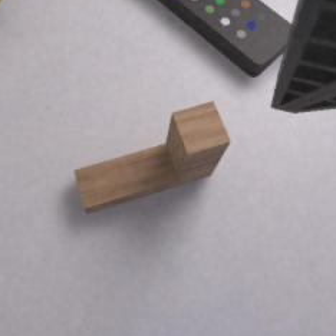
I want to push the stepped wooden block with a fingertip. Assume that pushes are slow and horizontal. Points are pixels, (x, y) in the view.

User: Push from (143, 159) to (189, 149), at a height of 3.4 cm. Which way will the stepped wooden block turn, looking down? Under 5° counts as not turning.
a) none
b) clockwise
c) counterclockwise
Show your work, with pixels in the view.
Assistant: In the view, it goes mostly right.
The center of mass is at (166, 160). Projected to the push's height, it's at (167, 154).
The push's line passes through the center of mass.
Pushing right, through the center of mass, slides it with almost no turn.
Answer: a
